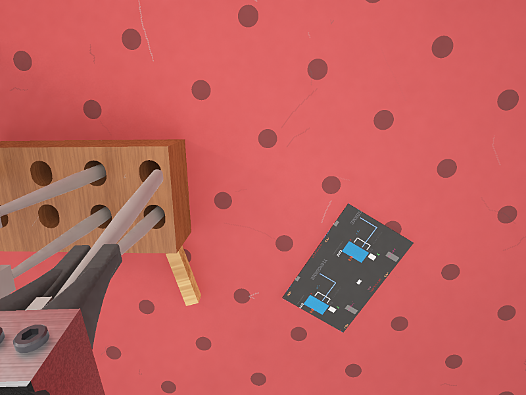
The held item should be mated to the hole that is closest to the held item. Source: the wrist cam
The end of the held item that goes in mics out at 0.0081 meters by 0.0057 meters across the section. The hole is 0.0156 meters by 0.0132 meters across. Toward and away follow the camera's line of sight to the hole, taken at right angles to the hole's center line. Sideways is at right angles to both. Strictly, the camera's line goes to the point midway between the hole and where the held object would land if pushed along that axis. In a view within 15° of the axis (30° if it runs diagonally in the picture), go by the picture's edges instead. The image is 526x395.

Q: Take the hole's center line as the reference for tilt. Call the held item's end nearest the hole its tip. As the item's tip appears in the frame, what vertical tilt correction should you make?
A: Tip tilted down
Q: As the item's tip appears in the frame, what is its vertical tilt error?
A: Tip tilted up
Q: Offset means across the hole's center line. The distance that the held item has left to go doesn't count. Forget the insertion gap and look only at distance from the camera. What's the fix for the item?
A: Move it away from the camera.
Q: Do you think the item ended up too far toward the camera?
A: Yes
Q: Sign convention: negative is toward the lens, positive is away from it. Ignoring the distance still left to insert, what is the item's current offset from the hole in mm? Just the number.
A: -9
